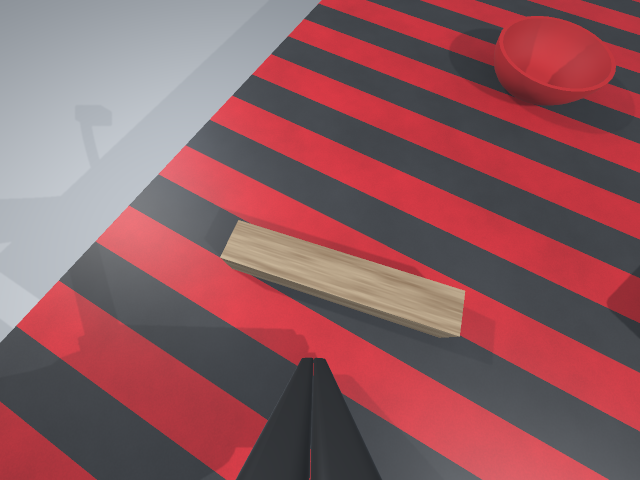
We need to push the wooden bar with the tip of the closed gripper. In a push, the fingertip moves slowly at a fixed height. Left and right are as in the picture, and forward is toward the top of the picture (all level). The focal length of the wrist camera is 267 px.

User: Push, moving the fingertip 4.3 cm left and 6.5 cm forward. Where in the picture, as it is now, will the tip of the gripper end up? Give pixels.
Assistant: (242, 242)

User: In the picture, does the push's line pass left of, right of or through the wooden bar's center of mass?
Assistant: Left of it

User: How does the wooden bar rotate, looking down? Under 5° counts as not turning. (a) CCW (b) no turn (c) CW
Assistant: c

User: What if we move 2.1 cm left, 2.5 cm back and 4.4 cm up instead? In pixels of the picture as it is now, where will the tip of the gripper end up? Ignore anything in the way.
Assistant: (248, 451)

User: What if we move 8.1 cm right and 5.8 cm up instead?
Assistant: (566, 370)

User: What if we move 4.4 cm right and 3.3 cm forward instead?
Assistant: (391, 296)

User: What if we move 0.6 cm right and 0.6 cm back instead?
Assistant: (326, 374)
